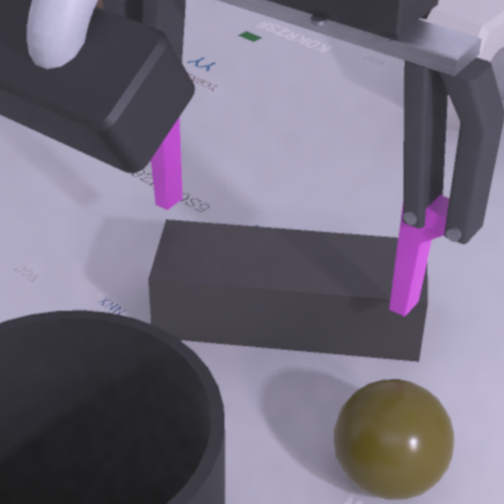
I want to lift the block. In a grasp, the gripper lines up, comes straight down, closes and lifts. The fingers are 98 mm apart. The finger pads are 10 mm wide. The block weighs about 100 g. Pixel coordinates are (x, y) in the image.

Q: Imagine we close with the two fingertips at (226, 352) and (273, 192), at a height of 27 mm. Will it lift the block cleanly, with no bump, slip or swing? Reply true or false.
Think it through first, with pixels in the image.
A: Way in: clear.
The fingers overlap it by 3 mm from their tips.
Width at the pads: 38 mm
Once gripped, the pads press on it about 5° from head-on.
Weight: about 100 g
Center of mass: (289, 288), 15 mm horizontally from the middle of where it's gripped
The pads can hold that.
Answer: true
